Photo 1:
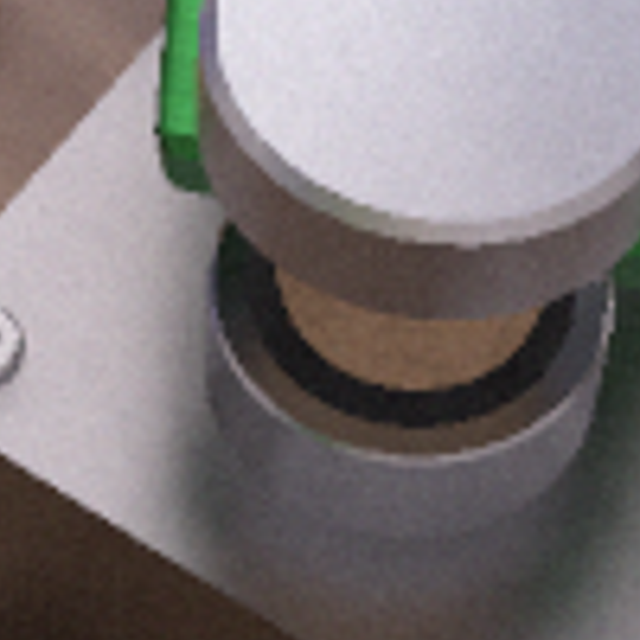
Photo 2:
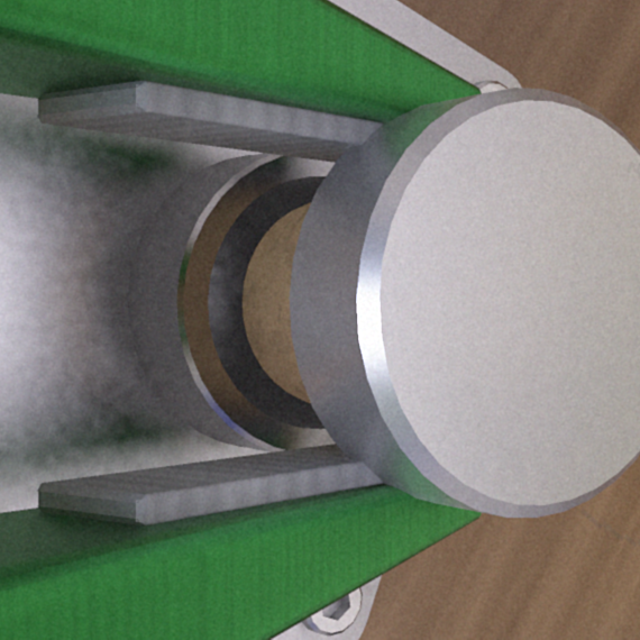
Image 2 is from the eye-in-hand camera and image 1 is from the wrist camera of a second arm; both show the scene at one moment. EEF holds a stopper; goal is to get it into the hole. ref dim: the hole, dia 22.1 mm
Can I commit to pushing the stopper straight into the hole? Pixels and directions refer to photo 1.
Yes. It's lined up and straight, so guide it straight in.
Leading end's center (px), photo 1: [411, 275]
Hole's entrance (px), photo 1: [410, 285]
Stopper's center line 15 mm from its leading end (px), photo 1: [429, 150]
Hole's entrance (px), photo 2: [324, 302]
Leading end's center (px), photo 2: [334, 302]
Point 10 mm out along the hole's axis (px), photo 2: [387, 304]
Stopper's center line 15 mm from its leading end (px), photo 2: [436, 302]
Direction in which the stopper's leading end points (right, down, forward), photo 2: [-0.63, 0.00, 0.78]
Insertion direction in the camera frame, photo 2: [-0.62, -0.01, 0.78]
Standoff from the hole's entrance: 1.5 mm
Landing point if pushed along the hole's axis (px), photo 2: [325, 302]
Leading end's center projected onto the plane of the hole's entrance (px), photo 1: [409, 287]
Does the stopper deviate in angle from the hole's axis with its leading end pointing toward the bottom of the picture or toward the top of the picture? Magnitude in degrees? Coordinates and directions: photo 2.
1 degree down
